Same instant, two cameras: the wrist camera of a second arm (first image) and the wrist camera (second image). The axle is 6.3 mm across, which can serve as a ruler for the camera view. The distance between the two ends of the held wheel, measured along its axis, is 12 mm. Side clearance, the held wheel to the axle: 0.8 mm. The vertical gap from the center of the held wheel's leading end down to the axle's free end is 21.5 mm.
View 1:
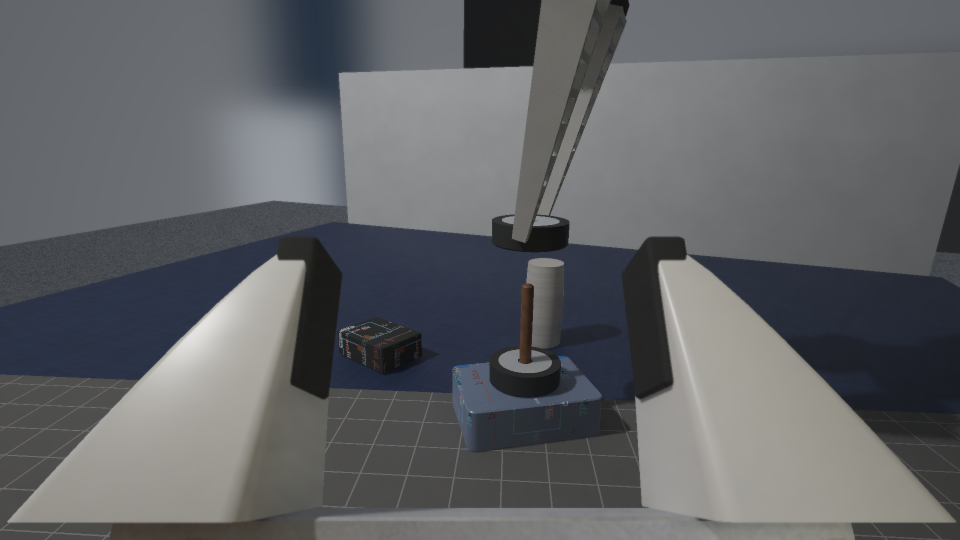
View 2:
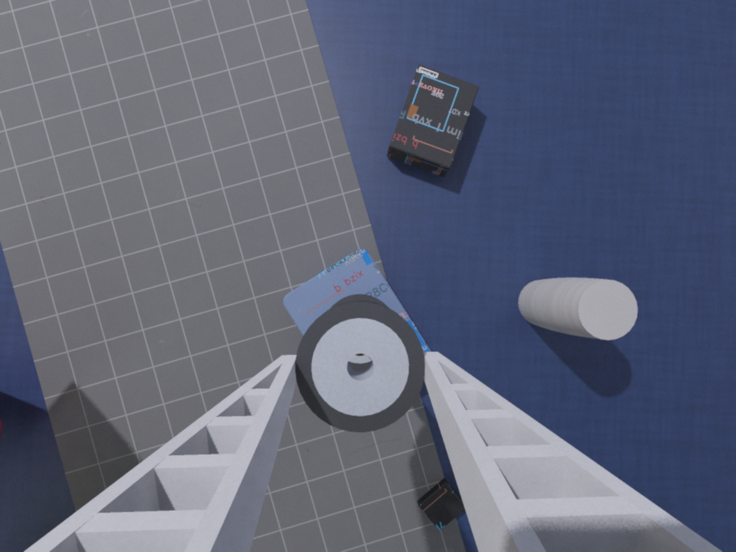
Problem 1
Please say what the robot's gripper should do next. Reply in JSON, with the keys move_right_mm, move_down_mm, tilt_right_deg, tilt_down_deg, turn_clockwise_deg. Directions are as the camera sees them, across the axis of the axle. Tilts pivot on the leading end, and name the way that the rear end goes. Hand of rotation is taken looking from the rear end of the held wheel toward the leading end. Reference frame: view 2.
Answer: {"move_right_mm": 0.0, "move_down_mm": 0.0, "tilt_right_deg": 0, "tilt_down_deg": 0, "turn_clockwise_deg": 0}
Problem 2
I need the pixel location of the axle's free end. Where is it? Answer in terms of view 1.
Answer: [528, 284]
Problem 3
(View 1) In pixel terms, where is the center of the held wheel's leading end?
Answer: [529, 243]
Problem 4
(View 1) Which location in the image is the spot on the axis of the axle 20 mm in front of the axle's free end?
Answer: [529, 246]
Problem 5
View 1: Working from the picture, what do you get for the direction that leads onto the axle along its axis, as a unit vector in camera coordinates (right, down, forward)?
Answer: [-0.01, 0.96, 0.28]
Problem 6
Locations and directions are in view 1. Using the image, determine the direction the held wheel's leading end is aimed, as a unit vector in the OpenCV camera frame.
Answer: [-0.01, 0.96, 0.28]
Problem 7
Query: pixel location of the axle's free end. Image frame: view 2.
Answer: [360, 348]
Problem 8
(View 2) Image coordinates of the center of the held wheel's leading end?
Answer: [360, 359]
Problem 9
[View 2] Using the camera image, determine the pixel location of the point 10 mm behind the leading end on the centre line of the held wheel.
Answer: [360, 365]
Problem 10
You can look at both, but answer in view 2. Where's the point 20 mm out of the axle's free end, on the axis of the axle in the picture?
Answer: [360, 358]
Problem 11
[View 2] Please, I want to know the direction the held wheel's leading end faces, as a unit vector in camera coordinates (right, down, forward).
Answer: [-0.02, 0.02, 1.00]
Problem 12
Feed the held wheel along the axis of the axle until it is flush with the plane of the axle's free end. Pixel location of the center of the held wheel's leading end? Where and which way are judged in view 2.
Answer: [360, 348]
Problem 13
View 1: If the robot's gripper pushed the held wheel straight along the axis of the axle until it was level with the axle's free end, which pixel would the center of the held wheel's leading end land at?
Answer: [528, 284]
